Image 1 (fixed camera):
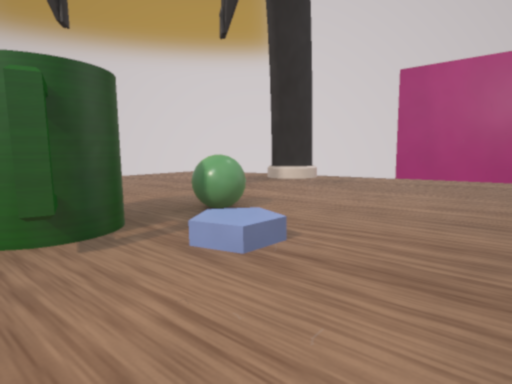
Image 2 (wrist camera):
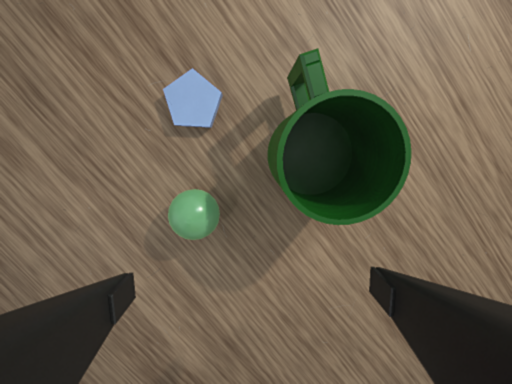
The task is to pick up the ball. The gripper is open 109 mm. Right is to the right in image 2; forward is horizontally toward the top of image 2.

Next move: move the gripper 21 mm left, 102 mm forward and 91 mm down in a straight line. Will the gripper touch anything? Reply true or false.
true
